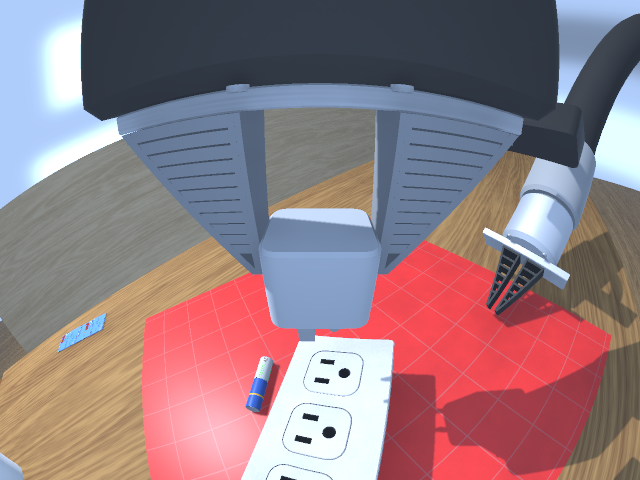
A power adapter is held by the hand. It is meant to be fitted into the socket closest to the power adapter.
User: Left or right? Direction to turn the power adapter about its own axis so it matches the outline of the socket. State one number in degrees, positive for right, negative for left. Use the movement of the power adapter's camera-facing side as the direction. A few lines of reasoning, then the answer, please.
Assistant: Across its bottom, its midline runs from [300, 328] to [339, 328]
Matched to the socket, that would run from [301, 324] to [339, 331]
So it's rolled about 15° right
Answer: -15

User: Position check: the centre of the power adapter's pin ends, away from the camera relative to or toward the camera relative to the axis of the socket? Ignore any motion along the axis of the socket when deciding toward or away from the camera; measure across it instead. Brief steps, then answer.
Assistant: Bottom at [320, 328], socket at [333, 372]
Gap along the axis ≈ 42.6 mm
Pushed straight in, it lands at [334, 377]
Its miss has a component of 5.3 px toward the camera
Scale that way ≈ 1.51 px/mm
Offset = 5.3 / 1.51 = 3.5 mm
Answer: toward

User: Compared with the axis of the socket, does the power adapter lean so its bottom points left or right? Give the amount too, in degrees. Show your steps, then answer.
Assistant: Bottom at [320, 328]
30 mm back along its center line: [320, 273]
If it were straight, that would be at [304, 271]
The difference has a component of 14.6 px right
At about 2.93 px/mm, that's 14.6 / 2.93 = 5.0 mm
Its rear end leans asin(5.0 / 30) = 10° that way, so its bottom points left
Answer: left, 10°

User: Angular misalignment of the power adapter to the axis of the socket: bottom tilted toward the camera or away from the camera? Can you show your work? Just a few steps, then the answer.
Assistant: If it were straight, the power adapter would be seen about 42° from end-on
It's seen about 38° from end-on
Its rear end leans 42 - 38 = 4° toward the camera, so its bottom points away from the camera
Answer: away
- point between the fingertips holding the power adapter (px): [320, 264]
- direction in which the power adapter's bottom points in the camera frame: [0.00, 0.85, 0.52]
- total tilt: 11°
